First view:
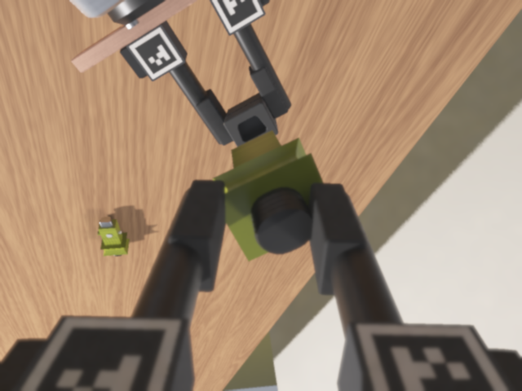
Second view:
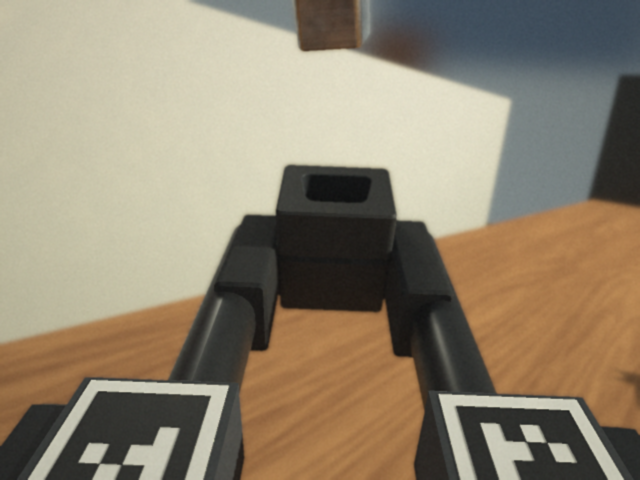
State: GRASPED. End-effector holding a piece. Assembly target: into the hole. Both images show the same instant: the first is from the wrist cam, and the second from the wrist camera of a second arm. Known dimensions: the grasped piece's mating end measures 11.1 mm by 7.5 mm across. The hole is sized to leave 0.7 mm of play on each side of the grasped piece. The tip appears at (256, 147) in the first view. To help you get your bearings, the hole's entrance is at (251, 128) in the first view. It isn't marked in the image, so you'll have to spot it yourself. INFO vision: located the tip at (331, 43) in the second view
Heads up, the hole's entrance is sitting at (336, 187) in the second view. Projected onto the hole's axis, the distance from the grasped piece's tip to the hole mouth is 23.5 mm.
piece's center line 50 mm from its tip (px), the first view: (275, 203)
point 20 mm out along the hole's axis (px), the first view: (250, 143)
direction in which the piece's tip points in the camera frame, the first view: [-0.13, -0.40, 0.91]
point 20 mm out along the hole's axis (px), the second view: (342, 71)
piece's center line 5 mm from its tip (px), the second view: (329, 5)
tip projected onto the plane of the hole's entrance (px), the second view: (326, 183)
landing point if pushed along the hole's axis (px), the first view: (256, 129)
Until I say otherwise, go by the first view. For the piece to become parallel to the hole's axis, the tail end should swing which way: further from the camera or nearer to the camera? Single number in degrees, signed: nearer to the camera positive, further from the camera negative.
-3.3
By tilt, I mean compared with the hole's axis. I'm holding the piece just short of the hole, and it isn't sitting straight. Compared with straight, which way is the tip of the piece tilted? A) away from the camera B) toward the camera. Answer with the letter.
A
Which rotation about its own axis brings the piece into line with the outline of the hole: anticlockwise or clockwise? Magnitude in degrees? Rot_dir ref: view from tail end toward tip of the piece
anticlockwise, 4.1°
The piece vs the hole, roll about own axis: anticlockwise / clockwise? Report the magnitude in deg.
clockwise, 4.1°
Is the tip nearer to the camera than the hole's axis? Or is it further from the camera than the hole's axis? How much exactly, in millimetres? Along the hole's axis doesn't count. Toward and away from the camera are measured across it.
further, 0.3 mm
